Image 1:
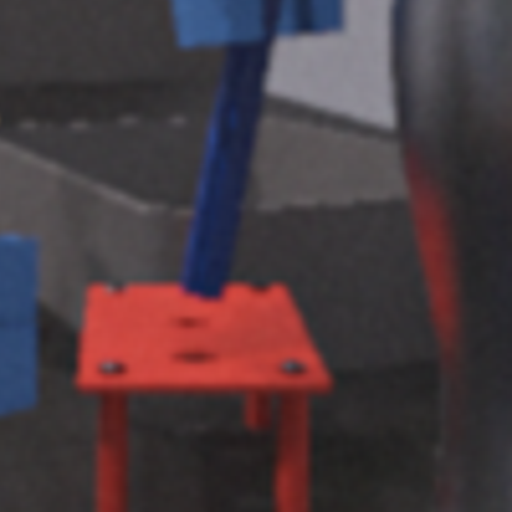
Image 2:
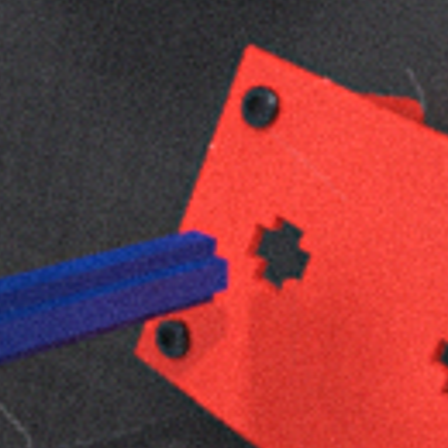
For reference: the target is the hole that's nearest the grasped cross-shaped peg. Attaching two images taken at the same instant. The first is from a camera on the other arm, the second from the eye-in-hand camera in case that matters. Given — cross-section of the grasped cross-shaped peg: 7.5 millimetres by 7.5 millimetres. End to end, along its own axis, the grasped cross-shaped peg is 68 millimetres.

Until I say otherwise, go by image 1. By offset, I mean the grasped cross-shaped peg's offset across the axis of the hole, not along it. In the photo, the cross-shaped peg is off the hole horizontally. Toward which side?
The right side
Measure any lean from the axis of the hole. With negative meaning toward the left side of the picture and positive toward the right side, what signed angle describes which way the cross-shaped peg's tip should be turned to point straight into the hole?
+11°
